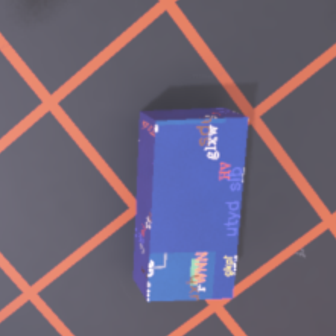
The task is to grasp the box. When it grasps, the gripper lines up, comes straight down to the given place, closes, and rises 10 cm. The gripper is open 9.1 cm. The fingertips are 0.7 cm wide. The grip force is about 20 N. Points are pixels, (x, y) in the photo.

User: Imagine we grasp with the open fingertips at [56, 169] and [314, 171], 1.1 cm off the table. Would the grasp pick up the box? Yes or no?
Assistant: Yes
